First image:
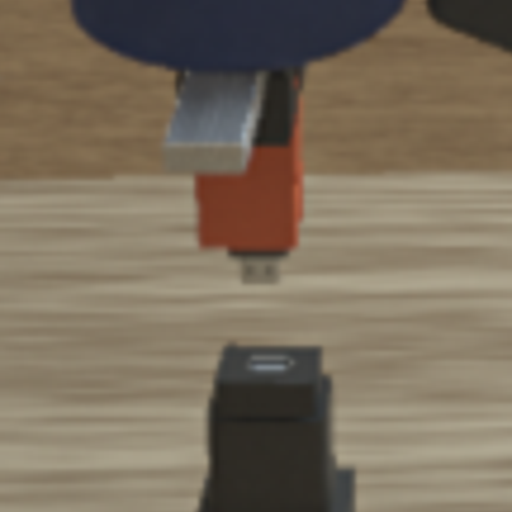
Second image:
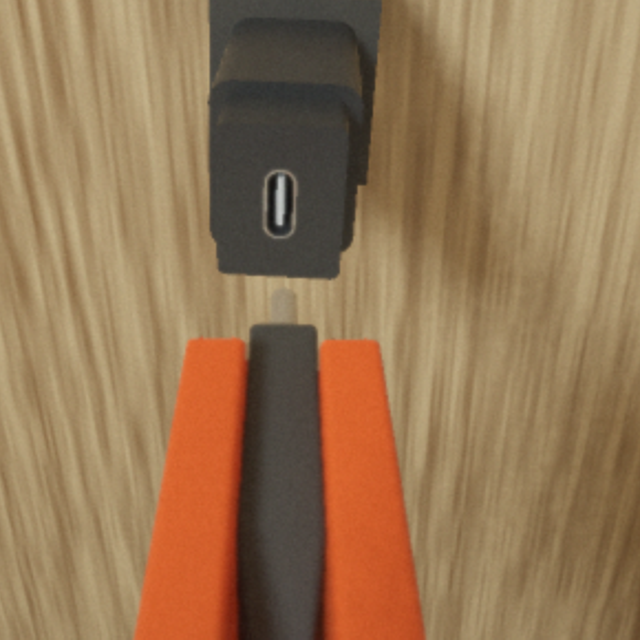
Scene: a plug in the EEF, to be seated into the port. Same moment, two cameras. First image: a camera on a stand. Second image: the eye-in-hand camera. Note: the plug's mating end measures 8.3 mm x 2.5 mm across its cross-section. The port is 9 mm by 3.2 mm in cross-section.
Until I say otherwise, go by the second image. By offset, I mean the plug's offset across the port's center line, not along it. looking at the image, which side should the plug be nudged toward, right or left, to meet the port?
left
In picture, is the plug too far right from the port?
Yes
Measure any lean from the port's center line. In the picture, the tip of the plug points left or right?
left
